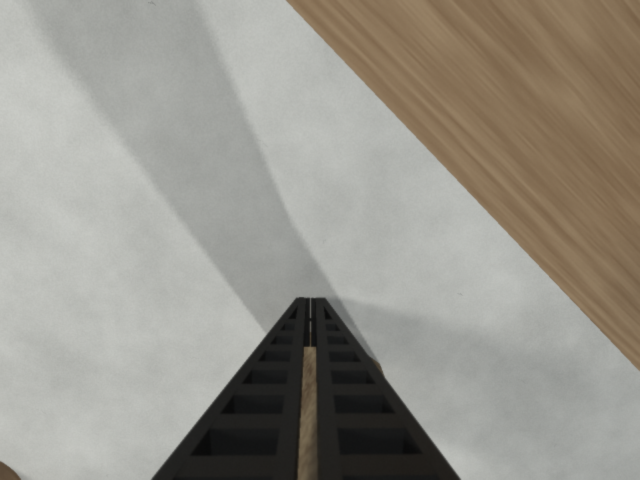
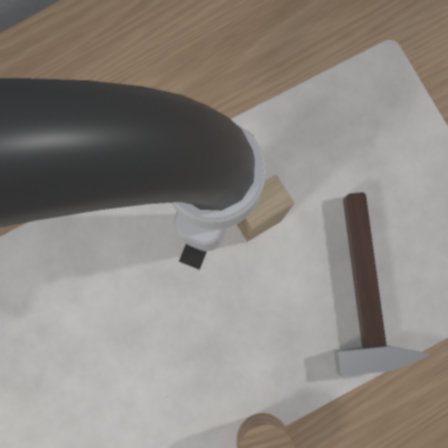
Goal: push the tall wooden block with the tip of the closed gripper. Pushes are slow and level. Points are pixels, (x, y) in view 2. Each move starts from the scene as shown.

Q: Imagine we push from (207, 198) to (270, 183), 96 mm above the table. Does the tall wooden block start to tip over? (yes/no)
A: yes

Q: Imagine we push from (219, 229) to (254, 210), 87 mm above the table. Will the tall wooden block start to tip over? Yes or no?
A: Yes
